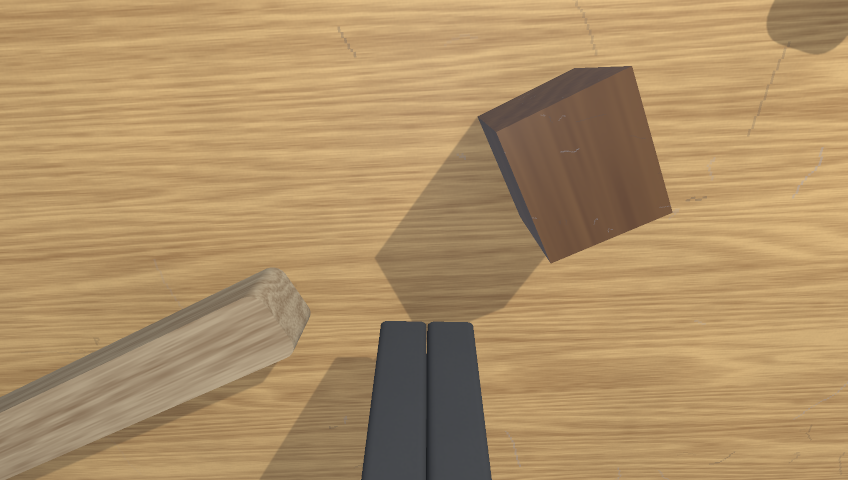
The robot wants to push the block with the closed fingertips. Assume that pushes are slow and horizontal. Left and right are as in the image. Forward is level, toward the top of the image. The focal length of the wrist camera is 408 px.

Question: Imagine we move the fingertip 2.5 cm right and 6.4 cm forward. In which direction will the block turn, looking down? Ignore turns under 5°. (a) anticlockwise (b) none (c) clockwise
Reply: c
